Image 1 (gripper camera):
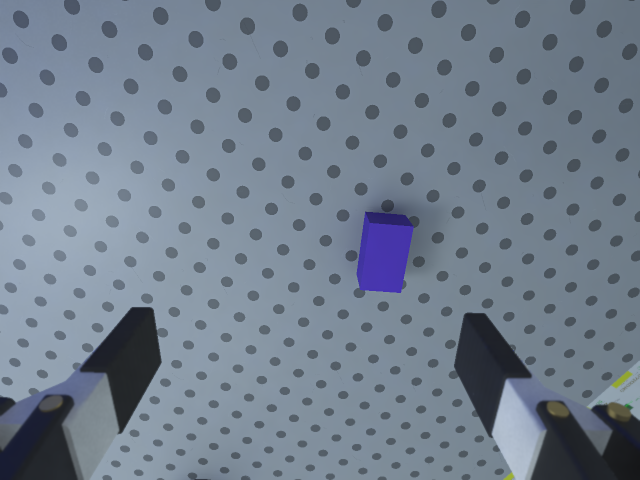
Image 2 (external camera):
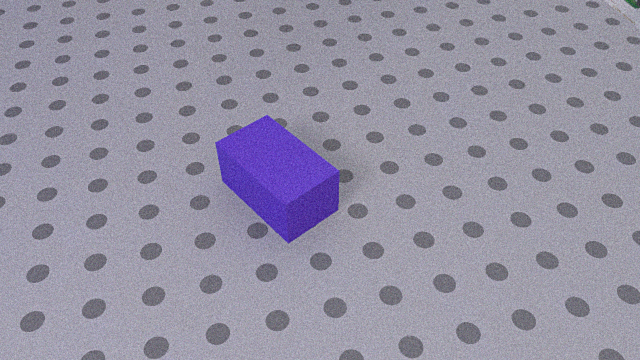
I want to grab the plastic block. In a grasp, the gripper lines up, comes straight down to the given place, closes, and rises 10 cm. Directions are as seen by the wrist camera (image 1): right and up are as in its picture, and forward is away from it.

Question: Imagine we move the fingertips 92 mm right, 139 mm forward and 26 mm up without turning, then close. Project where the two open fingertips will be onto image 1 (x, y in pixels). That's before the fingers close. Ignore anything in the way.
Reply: [368, 252] and [515, 255]

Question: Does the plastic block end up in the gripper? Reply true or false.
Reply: false
